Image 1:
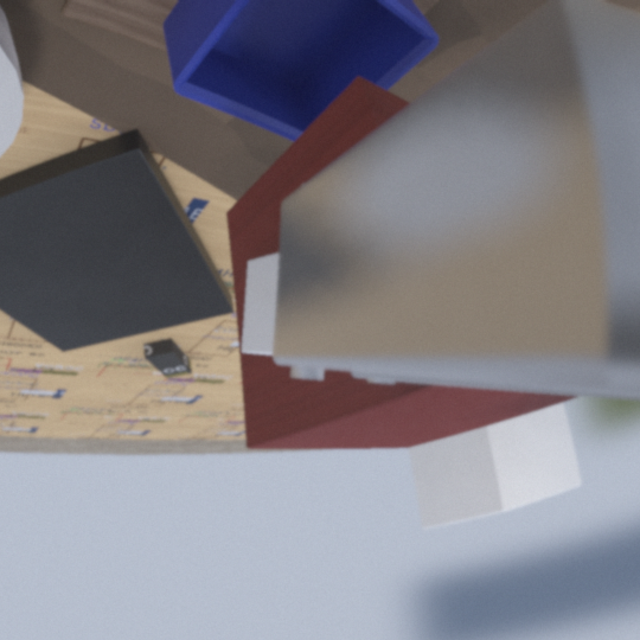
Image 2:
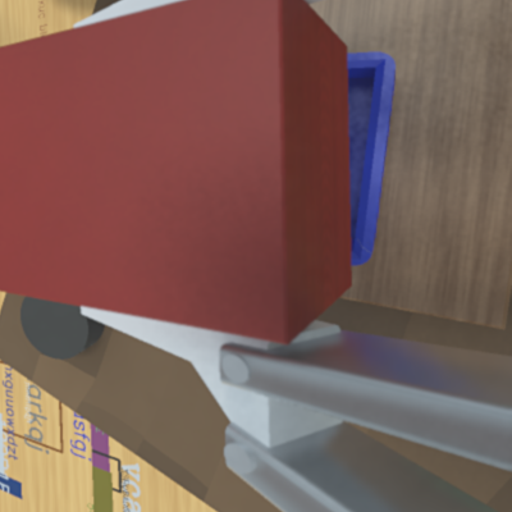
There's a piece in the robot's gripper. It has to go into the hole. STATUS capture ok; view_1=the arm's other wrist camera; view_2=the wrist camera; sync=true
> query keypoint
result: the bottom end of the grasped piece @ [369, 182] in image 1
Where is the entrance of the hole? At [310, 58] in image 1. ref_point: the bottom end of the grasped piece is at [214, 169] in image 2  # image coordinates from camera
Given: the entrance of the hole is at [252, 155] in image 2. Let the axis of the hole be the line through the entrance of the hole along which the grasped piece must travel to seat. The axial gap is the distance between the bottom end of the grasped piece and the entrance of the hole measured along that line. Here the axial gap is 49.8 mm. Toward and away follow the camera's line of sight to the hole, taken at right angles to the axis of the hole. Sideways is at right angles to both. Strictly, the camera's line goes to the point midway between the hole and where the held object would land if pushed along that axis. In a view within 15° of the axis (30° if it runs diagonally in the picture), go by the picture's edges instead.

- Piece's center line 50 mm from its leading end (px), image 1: [410, 366]
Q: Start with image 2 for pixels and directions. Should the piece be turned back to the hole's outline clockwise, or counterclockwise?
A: clockwise
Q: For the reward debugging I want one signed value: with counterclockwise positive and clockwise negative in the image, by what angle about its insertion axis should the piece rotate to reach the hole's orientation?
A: -6.1°
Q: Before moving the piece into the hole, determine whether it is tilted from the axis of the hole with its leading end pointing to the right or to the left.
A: Right
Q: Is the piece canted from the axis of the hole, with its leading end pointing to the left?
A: No
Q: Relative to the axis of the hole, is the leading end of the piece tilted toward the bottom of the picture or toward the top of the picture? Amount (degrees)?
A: Down, 1.8°
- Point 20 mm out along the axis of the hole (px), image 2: [239, 155]
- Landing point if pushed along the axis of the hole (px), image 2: [251, 165]
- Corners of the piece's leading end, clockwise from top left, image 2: [113, 83], [347, 46], [352, 285], [115, 260]
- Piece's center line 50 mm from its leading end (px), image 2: [135, 166]
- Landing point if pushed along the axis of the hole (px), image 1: [319, 63]
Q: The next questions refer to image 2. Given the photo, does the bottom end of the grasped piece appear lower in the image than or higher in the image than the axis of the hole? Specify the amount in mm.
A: Lower, 3.6 mm
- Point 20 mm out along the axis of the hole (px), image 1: [329, 100]
